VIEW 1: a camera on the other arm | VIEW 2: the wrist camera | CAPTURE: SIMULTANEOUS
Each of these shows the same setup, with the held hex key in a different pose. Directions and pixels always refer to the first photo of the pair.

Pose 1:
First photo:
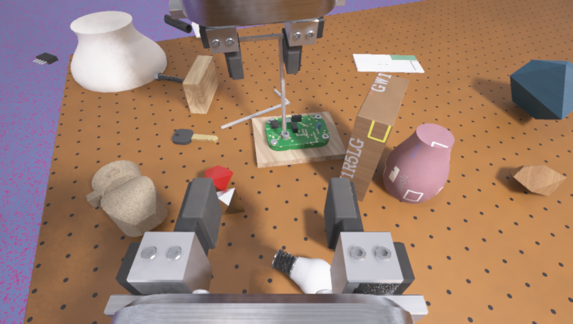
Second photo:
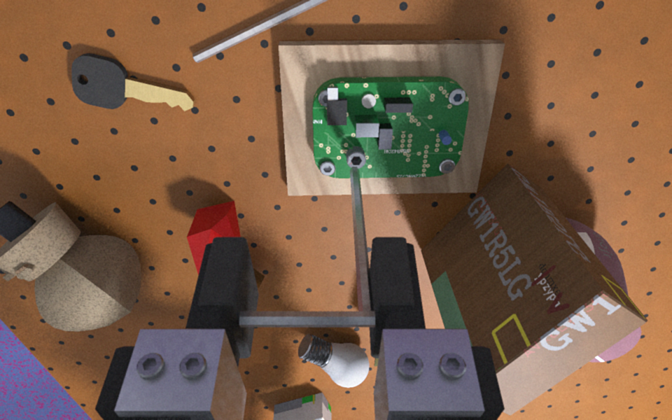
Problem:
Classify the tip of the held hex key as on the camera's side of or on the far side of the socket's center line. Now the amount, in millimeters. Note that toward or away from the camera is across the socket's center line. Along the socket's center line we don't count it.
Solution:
Camera's side, 1.4 mm
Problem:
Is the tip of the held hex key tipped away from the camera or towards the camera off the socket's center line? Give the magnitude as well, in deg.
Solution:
Towards, 3°
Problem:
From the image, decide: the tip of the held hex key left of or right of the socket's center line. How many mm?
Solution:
Left, 0.9 mm
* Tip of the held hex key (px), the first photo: (284, 129)
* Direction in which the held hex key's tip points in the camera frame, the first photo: [0.03, 0.71, 0.70]

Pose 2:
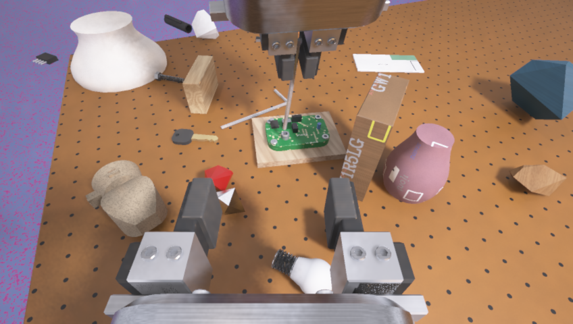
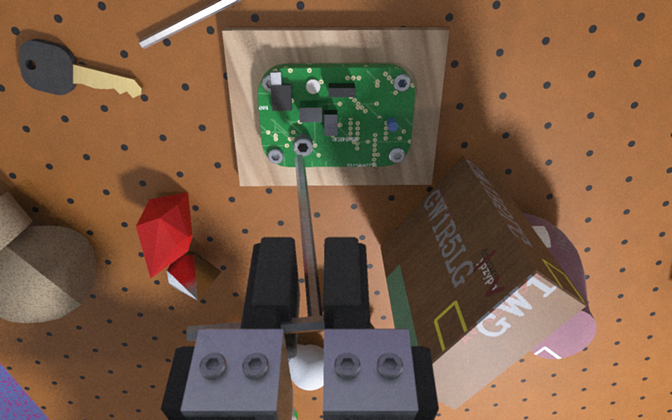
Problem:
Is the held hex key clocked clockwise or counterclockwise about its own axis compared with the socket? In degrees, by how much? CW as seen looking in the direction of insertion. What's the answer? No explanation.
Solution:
0°
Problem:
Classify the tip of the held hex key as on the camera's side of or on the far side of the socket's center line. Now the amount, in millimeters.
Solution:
Camera's side, 1.6 mm
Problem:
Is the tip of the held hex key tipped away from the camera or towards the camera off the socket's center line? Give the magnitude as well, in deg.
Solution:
Away, 3°
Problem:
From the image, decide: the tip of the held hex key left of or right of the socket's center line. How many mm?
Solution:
Left, 0.8 mm
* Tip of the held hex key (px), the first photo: (284, 128)
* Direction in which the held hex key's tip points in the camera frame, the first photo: [-0.12, 0.62, 0.77]

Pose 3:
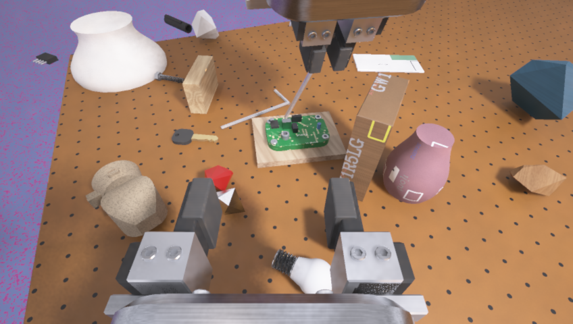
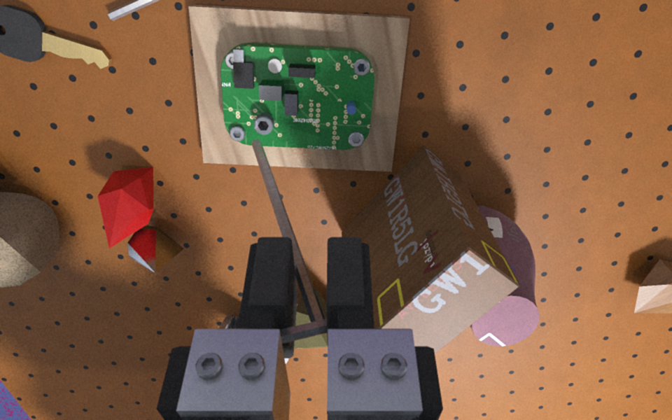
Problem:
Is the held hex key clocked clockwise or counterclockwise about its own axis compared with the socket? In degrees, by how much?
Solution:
Counterclockwise, 2°
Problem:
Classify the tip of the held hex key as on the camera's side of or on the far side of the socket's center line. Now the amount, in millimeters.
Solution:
0.0 mm
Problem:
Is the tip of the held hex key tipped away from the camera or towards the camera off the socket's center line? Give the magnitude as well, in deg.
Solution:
Away, 8°
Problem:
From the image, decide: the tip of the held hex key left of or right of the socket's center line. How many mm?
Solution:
0.0 mm
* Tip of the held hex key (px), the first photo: (285, 117)
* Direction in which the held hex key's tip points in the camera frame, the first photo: [-0.36, 0.52, 0.78]

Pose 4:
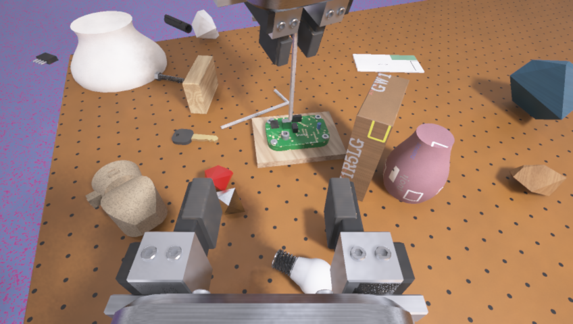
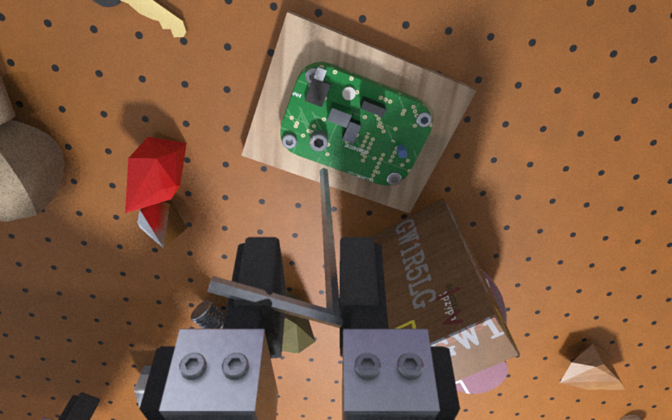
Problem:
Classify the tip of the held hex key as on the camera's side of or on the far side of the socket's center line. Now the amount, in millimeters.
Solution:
Camera's side, 2.4 mm
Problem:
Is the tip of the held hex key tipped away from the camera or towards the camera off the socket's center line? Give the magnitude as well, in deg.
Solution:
Towards, 2°
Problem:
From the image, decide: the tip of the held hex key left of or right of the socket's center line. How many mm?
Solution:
Right, 4.1 mm
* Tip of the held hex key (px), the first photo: (290, 119)
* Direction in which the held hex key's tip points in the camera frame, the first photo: [-0.04, 0.70, 0.72]
